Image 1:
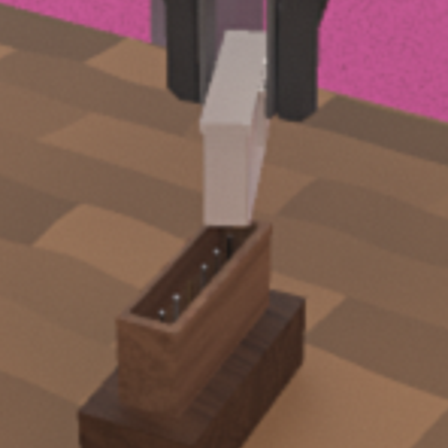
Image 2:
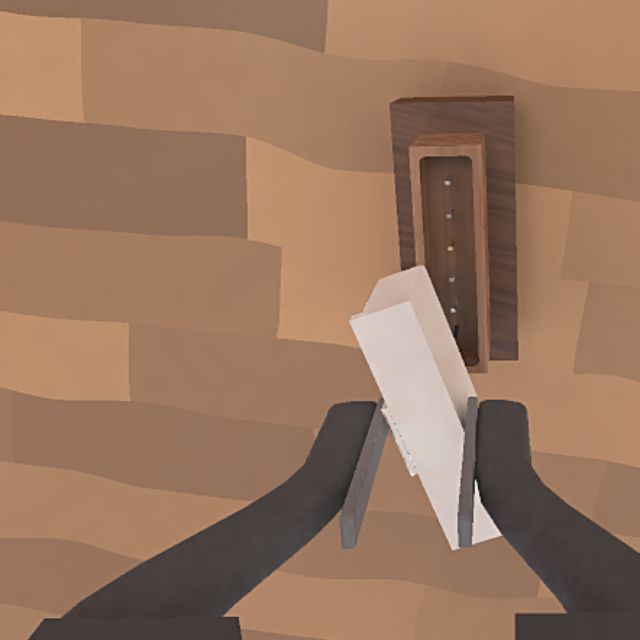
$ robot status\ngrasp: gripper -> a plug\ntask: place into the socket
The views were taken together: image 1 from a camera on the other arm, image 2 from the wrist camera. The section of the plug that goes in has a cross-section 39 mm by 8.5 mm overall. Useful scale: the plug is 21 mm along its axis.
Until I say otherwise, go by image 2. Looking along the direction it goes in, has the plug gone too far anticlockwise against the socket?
Yes
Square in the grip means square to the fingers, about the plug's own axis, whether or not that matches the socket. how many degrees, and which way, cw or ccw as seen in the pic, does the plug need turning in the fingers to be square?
19° cw
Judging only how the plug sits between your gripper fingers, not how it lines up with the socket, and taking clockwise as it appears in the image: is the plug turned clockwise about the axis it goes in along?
No
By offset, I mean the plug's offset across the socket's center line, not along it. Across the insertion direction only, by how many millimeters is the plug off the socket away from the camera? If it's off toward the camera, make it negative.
+15.5 mm
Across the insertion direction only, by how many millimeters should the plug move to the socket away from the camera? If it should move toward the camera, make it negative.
-15.5 mm
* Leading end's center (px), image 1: (237, 176)
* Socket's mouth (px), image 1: (197, 267)
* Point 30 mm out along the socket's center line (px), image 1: (196, 123)
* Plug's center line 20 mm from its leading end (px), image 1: (237, 79)
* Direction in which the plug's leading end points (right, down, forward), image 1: [0.05, 0.80, 0.59]
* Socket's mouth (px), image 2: (450, 266)
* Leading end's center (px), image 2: (442, 373)
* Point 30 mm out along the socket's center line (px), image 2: (434, 326)
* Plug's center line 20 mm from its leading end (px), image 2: (432, 430)
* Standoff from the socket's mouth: 12.0 mm
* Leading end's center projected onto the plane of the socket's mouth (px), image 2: (447, 346)
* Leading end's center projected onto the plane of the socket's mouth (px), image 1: (236, 230)
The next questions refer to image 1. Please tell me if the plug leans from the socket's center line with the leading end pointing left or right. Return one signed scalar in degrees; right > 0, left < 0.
1
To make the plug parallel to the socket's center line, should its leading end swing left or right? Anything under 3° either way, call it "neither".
neither
